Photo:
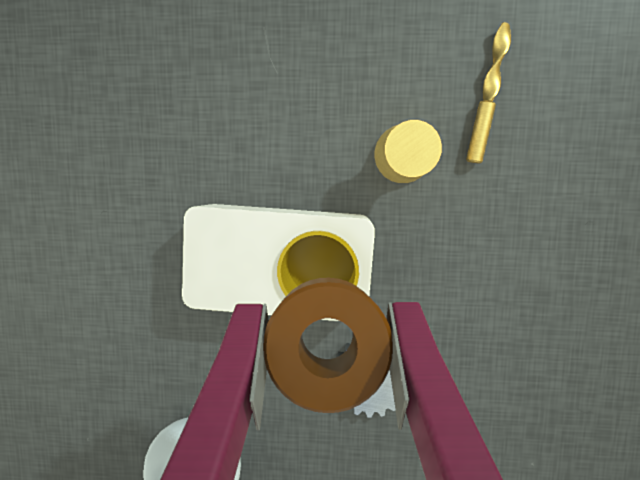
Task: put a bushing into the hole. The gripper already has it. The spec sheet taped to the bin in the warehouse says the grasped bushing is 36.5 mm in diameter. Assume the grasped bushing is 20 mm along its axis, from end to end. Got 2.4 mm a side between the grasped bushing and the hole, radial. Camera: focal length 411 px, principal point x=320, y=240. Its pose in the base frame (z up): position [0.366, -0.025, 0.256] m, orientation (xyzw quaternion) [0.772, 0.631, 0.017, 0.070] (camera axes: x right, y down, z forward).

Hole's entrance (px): x=317, y=272
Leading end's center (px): x=327, y=333
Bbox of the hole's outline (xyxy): [280, 235, 355, 308]
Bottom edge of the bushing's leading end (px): x=327, y=389
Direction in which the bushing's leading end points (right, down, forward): [0.01, 0.03, 1.00]

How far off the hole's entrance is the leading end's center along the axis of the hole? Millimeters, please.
Unclear when looking along the axis: probably 85 to 109 mm. A side view would settle it.
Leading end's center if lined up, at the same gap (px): x=298, y=331
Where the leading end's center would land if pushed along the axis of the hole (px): x=334, y=273

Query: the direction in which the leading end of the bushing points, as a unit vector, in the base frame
[0.14, -0.08, -0.99]

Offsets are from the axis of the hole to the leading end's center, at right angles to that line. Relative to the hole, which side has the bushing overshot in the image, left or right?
Right

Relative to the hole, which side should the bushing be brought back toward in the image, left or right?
Left

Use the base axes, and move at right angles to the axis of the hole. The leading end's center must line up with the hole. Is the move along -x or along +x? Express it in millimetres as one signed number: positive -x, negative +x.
2.5

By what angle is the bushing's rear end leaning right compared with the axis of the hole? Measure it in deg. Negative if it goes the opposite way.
3.0

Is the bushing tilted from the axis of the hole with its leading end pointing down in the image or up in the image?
Down

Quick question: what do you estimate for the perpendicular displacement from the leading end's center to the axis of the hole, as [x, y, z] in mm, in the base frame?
[-2.5, -9.1, 0.0]

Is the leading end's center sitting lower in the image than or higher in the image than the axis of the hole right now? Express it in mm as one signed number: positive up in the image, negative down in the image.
-0.7

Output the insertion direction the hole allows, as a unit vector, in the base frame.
[0.00, 0.00, -1.00]
